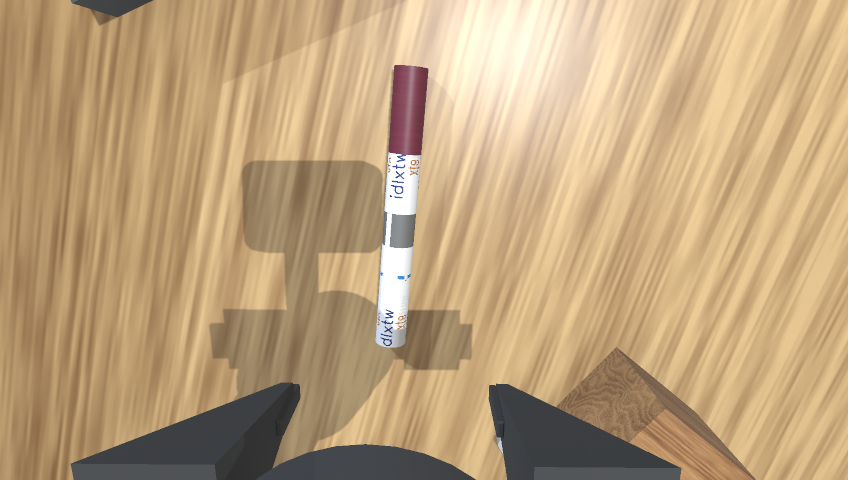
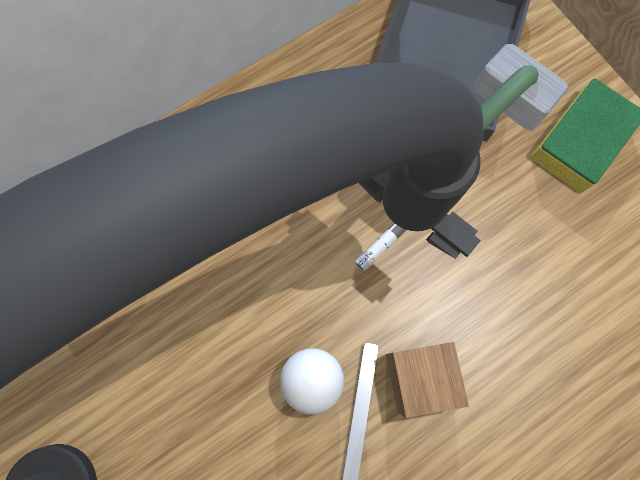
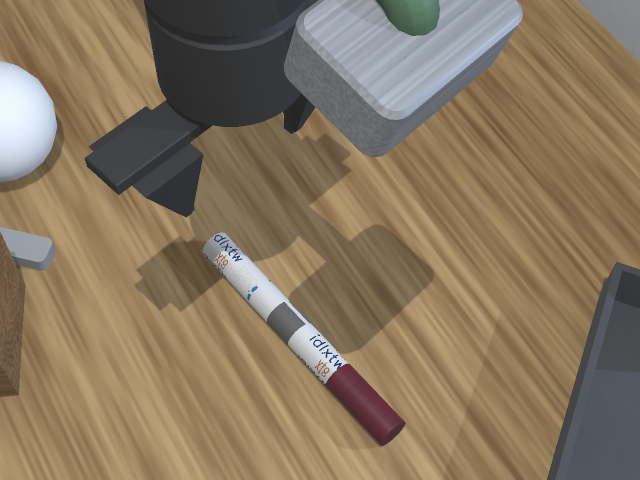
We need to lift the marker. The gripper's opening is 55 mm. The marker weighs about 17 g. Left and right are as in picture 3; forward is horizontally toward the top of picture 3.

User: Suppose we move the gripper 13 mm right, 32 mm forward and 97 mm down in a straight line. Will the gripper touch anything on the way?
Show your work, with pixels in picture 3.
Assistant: Path of the gripper's tip: (240, 168) to (278, 231)
Height above the table: 124 mm to 27 mm
Nothing is in the way.
Answer: No
